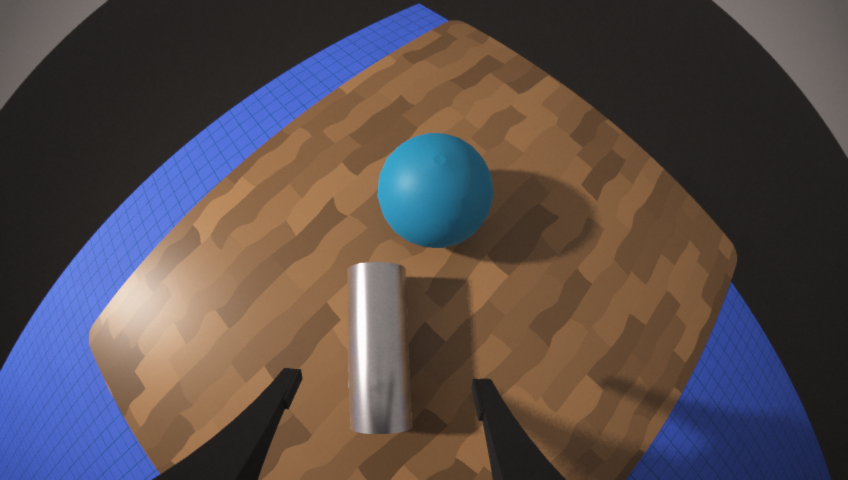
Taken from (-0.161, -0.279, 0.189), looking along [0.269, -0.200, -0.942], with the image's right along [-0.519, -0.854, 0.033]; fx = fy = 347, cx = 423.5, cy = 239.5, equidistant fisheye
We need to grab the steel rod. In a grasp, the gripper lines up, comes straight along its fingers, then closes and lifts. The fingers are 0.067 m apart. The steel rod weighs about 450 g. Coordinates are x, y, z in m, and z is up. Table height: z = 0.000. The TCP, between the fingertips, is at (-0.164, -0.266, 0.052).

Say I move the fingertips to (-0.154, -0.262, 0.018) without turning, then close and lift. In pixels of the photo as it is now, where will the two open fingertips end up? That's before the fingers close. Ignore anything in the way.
(308, 357) and (443, 366)

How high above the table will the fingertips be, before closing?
0.018 m

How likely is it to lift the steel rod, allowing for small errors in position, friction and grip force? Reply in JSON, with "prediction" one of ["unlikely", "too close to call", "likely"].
{"prediction": "likely"}

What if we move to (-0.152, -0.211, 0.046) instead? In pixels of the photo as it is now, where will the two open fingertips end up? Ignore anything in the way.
(200, 398) and (339, 423)

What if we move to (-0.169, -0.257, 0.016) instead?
(314, 387) and (449, 395)
